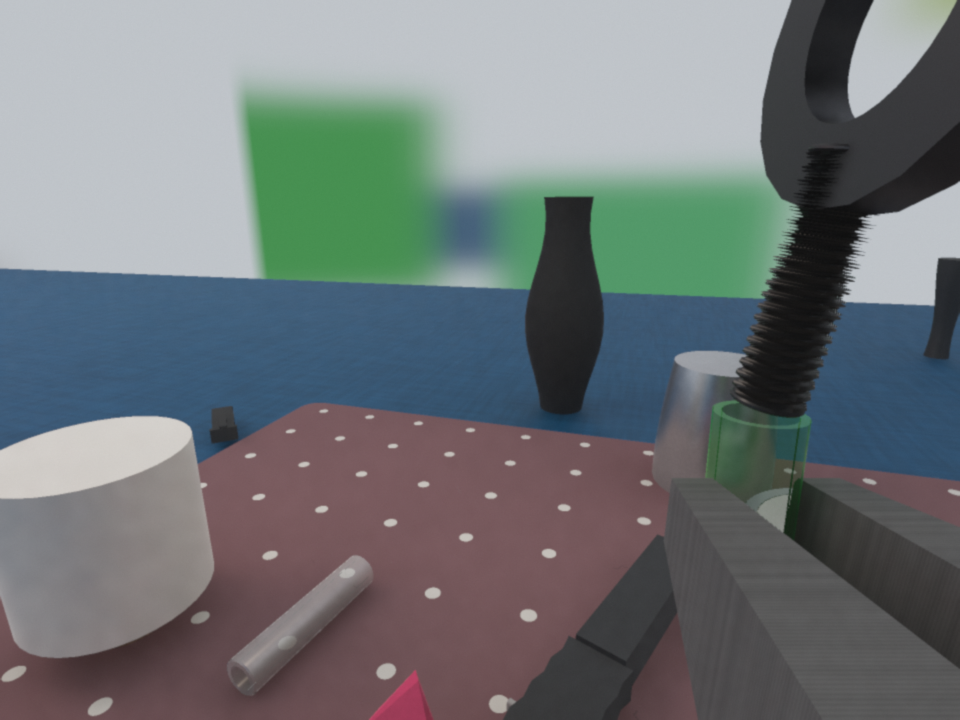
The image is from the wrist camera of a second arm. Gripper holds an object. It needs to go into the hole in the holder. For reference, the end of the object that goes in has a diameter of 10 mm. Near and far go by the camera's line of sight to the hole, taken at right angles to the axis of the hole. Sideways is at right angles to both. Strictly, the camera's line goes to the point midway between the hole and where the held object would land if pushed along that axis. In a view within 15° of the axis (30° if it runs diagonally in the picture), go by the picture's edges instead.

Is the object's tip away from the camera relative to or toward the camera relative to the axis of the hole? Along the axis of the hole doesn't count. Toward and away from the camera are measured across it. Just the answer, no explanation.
Toward
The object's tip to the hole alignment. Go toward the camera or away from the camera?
Away
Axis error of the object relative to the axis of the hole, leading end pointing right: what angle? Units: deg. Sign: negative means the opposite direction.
-10.3
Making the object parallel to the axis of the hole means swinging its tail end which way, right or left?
Left
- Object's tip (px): x=765, y=403
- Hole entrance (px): x=760, y=413
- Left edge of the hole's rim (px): x=721, y=408
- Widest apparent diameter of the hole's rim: 80 px
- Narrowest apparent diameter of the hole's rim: 20 px
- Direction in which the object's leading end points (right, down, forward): [-0.14, 0.93, 0.33]
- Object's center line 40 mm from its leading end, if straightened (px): x=804, y=91
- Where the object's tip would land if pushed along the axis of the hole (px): x=762, y=424
